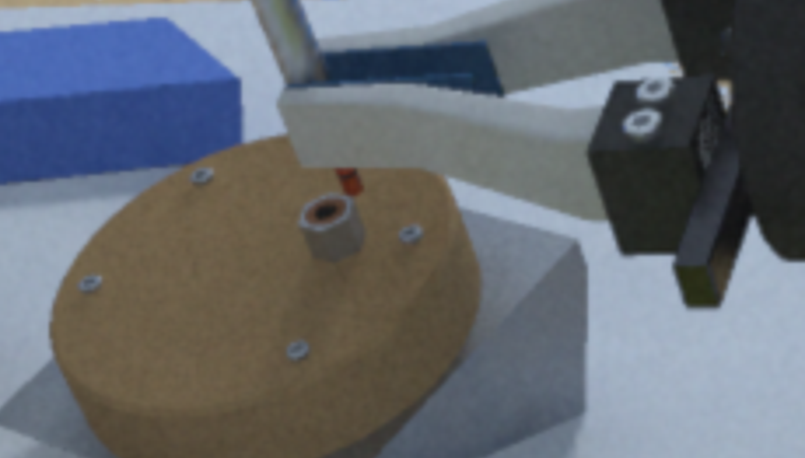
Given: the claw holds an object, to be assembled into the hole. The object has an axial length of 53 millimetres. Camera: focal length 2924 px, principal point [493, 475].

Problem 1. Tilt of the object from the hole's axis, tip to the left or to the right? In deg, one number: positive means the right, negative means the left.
0

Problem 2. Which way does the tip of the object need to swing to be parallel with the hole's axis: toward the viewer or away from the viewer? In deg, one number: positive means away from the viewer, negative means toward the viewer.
-1

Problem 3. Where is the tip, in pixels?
[355, 192]

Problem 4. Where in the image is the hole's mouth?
[325, 211]

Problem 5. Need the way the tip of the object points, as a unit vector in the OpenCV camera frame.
[0.28, 0.69, 0.66]

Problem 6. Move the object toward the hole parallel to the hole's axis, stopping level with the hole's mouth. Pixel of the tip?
[356, 196]

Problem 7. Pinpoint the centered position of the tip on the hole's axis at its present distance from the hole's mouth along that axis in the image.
[324, 207]
